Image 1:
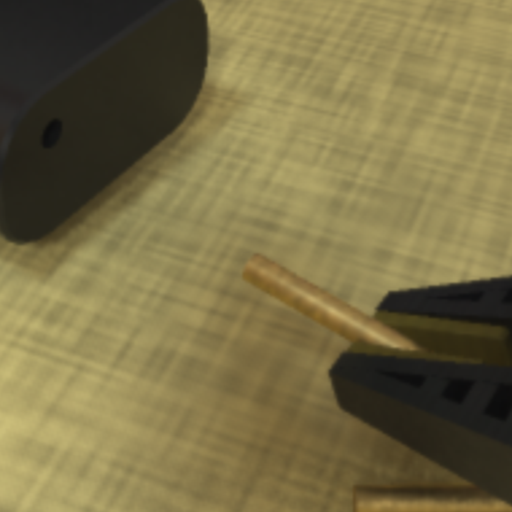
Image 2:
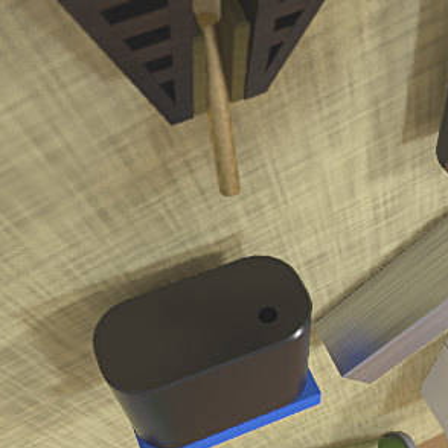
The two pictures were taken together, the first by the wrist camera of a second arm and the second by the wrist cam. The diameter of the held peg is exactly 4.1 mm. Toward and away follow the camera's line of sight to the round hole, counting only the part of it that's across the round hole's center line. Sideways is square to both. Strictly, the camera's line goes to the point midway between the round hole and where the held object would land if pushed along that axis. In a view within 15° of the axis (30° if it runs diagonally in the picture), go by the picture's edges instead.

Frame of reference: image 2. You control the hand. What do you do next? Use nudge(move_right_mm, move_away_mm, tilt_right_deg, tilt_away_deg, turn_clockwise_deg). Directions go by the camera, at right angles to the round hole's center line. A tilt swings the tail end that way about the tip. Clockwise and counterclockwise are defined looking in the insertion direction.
nudge(5.6, -8.3, 2, -5, 0)
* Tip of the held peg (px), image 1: (250, 266)
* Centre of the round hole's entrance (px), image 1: (51, 133)
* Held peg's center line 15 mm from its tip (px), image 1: (345, 320)
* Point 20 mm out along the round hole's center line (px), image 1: (164, 185)
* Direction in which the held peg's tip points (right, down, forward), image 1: [-0.82, -0.37, 0.44]
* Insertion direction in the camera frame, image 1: [-0.82, -0.28, 0.49]
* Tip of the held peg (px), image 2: (229, 189)
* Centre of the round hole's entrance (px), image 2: (267, 314)
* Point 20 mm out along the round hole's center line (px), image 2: (264, 262)
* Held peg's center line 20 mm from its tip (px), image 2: (215, 94)
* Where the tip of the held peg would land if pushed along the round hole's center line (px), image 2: (240, 287)
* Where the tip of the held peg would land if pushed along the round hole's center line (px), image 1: (67, 177)

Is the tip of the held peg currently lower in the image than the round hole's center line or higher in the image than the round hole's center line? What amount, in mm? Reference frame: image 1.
4.7 mm lower

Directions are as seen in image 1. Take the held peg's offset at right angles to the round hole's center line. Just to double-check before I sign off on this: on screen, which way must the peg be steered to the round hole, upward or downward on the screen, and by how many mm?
Upward, 4.7 mm
